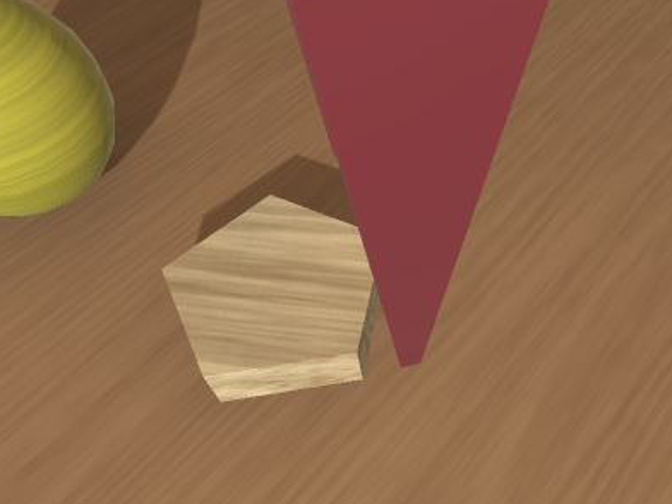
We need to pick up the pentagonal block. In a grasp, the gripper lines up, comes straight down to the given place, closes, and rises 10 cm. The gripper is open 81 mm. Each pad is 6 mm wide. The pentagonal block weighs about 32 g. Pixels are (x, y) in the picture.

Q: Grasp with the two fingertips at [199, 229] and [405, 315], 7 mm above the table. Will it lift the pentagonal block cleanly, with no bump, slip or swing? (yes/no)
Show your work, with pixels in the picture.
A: Way in: clear.
The fingers overlap it by 9 mm from their tips.
Width at the pads: 57 mm
Once gripped, the pads press on it about 20° from head-on.
Weight: about 32 g
Center of mass: [281, 296], 12 mm horizontally from the middle of where it's gripped
The pads can hold that.
Answer: yes
